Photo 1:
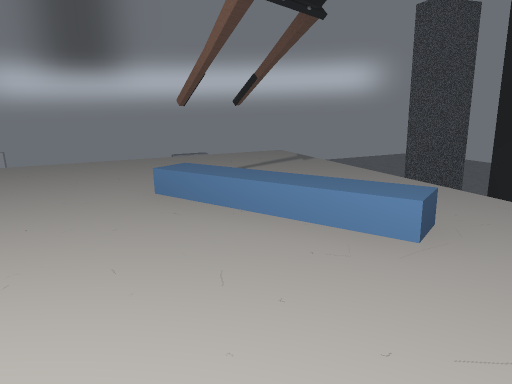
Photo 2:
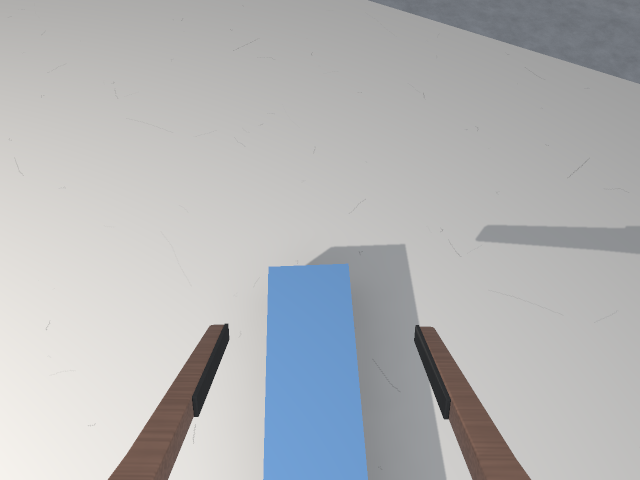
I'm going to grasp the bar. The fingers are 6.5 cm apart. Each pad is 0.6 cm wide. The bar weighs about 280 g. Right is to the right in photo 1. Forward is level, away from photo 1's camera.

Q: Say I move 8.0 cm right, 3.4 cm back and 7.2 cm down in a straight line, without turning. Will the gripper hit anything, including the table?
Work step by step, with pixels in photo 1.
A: Path of the gripper's tip: (209, 103) to (297, 182)
Height above the table: 9.0 cm to 1.8 cm
After 9.6 cm, a finger hits the bar at (262, 178).
Answer: Yes.
